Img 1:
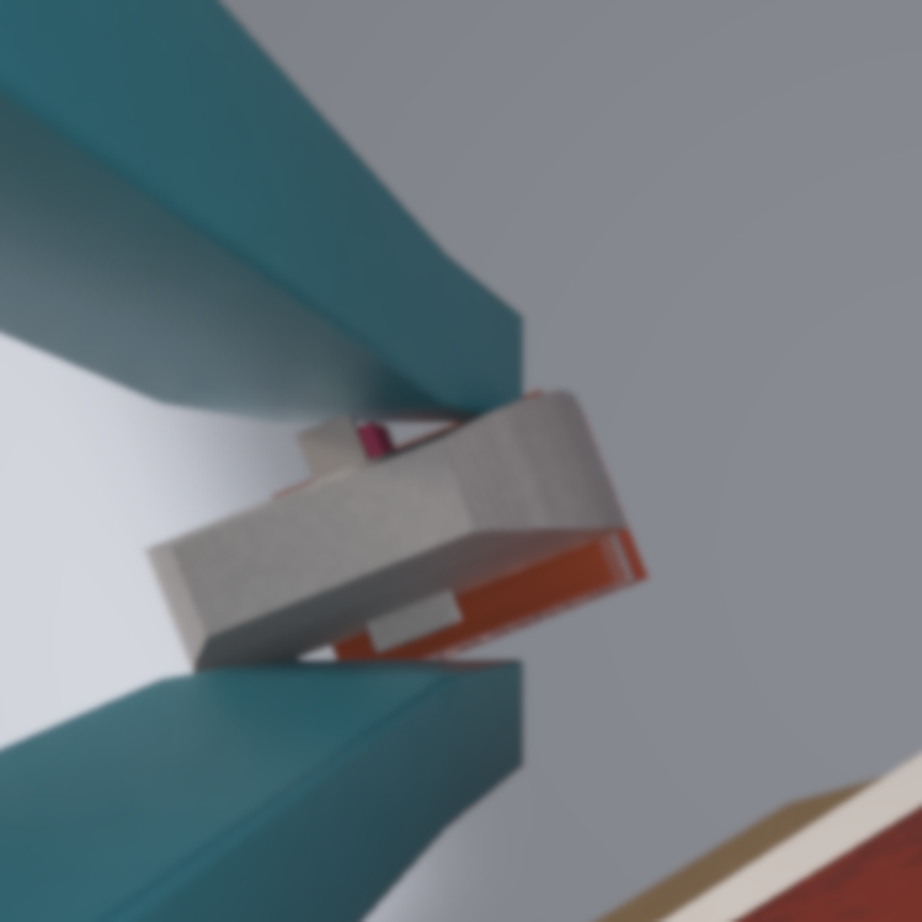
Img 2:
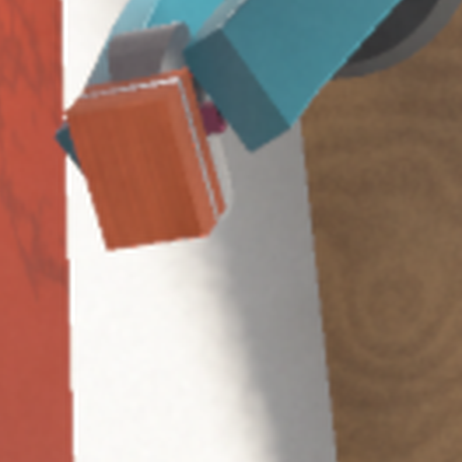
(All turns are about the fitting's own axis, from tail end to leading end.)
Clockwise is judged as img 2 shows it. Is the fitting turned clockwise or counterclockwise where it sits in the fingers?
clockwise
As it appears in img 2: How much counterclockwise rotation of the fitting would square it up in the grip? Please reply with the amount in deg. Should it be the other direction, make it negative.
21.6
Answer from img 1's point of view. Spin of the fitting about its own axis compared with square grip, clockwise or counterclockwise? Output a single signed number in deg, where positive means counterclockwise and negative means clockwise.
21.6
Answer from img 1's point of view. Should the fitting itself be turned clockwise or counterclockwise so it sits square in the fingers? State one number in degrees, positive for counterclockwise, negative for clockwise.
-21.6
